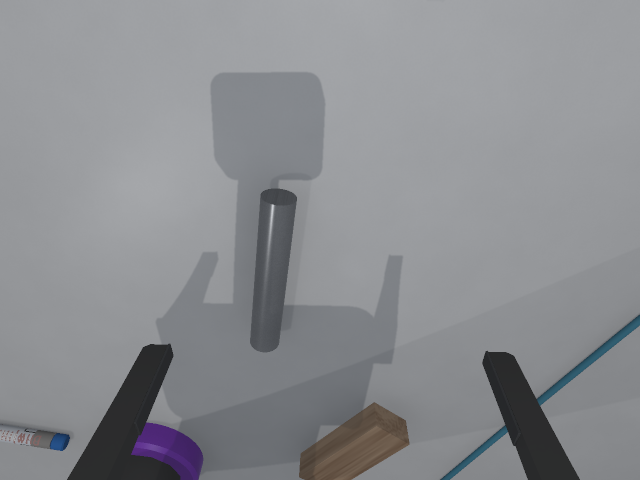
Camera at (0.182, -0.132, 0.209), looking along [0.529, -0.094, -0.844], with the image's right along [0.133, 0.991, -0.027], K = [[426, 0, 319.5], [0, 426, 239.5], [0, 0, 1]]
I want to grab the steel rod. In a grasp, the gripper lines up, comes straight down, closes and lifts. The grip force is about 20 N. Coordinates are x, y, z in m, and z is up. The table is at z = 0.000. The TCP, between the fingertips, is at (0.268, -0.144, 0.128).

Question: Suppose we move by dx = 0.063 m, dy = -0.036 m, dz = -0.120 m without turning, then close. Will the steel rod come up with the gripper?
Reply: Yes.

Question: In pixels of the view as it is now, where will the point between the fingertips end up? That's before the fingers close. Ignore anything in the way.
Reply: (283, 278)
